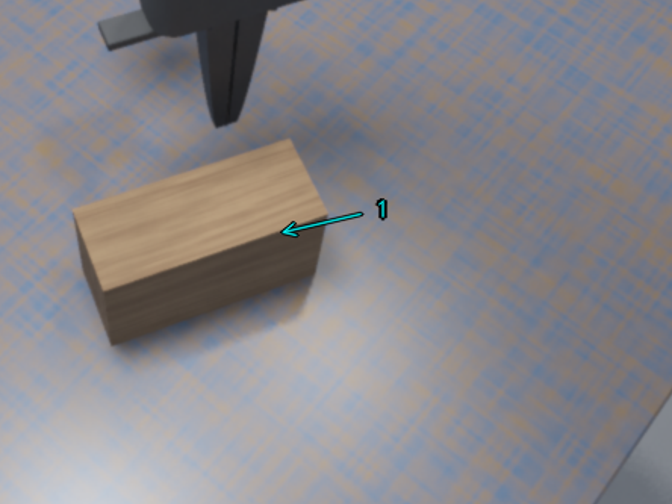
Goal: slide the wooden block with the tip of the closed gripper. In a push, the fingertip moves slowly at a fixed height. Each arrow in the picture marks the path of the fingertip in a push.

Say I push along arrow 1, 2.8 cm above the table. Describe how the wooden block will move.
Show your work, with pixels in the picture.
The push goes from (361, 214) to (283, 232).
In the picture, it goes mostly left.
The center of mass is at (199, 243). Projected to the push's height, it's at (199, 248).
The push's line passes through the center of mass.
Pushing left, through the center of mass, slides it with almost no turn.
Answer: It slides along with almost no turn.
